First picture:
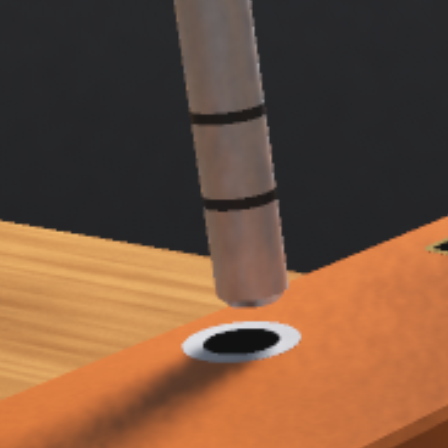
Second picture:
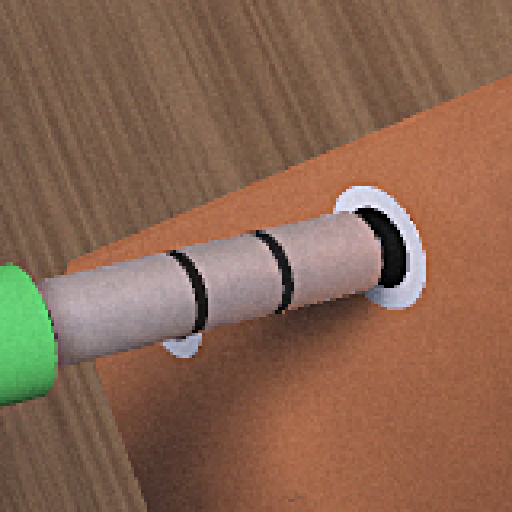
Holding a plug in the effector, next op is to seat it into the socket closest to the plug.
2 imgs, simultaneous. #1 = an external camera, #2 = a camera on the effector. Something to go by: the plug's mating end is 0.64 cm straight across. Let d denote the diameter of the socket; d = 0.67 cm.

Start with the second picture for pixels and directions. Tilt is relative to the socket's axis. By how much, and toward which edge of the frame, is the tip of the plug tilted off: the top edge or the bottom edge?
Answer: 4° toward the bottom edge
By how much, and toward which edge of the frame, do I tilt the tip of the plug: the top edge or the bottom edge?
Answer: 4° toward the top edge
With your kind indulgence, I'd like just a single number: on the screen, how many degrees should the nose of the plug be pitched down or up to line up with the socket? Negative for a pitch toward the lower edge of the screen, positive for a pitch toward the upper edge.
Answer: +4°
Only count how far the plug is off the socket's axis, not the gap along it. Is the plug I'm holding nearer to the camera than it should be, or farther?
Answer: It's nearer than it should be.
